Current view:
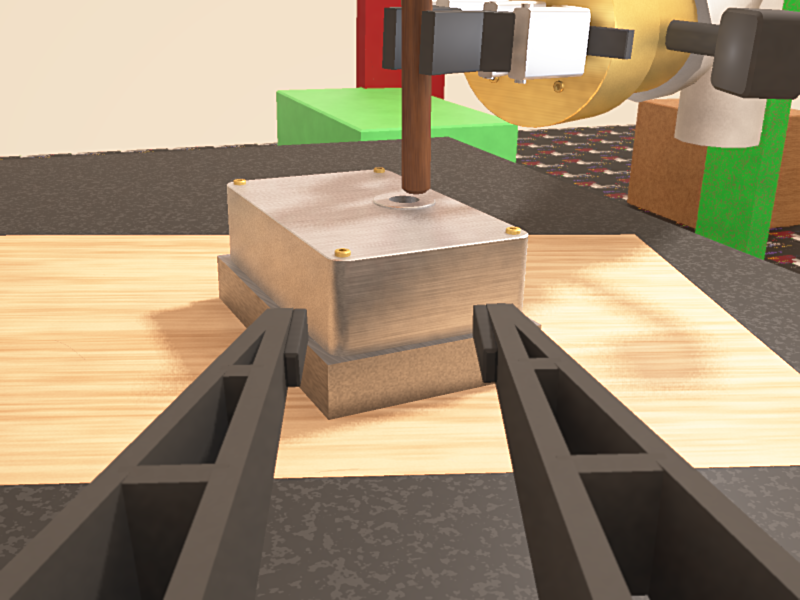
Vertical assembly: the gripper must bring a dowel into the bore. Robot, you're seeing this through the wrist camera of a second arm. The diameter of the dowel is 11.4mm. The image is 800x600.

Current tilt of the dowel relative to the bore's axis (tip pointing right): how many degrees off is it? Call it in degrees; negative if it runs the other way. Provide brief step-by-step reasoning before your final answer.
Tip at (415, 192)
50 mm back along its center line: (416, 60)
If it were straight, that would be at (419, 60)
The difference has a component of 3.2 px left
At about 2.68 px/mm, that's 3.2 / 2.68 = 1.2 mm
Its top leans asin(1.2 / 50) = 1° that way, so its tip points right
=> 1
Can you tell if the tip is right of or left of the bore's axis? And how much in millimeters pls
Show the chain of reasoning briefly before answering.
Tip at (415, 192), bore at (404, 199)
Gap along the axis ≈ 2.6 mm
Pushed straight in, it lands at (415, 198)
Its miss has a component of 11.6 px right
Scale that way ≈ 2.54 px/mm
Offset = 11.6 / 2.54 = 4.6 mm
=> right, 4.6 mm
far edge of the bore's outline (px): (404, 195)
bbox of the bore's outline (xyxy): [388, 195, 419, 203]
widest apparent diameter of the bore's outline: 30 px
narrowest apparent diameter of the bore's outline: 7 px
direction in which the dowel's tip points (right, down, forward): [0.00, 0.94, 0.34]
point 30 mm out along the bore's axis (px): (406, 122)
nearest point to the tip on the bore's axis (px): (404, 192)
